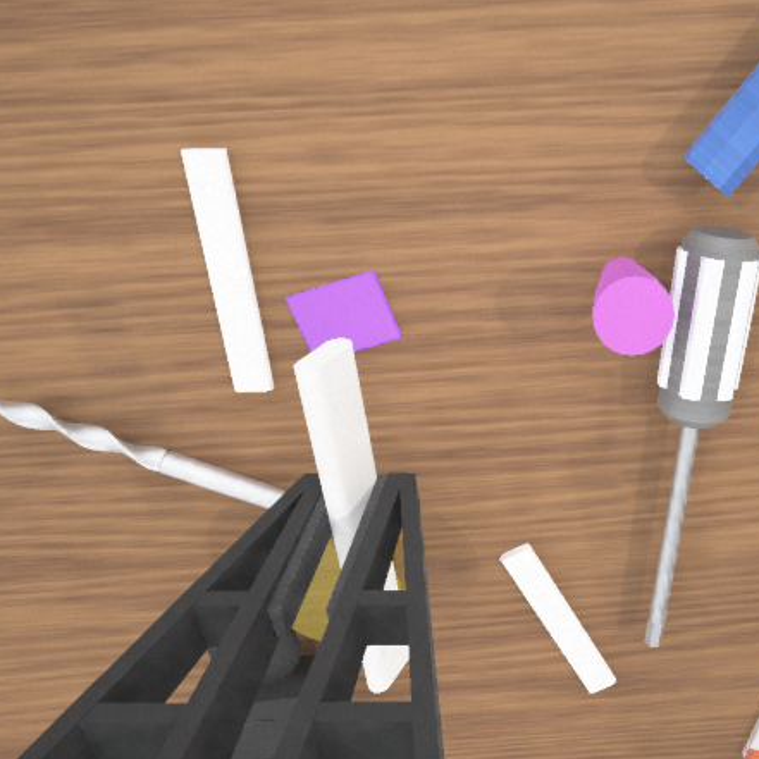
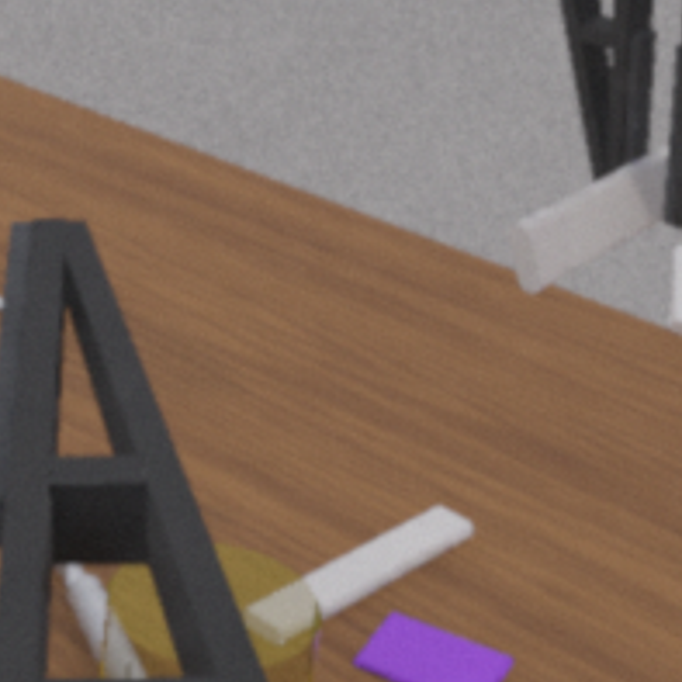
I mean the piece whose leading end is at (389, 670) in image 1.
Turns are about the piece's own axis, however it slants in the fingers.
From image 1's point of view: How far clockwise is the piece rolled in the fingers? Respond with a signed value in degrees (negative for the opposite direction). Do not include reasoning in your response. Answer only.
19
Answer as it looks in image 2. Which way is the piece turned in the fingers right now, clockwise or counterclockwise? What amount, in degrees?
counterclockwise, 19 deg
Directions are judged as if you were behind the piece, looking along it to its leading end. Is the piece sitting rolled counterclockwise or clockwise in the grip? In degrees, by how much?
clockwise, 19 deg
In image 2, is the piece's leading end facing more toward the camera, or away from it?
toward
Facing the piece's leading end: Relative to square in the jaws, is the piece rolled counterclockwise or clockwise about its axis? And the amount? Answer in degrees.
counterclockwise, 19 deg
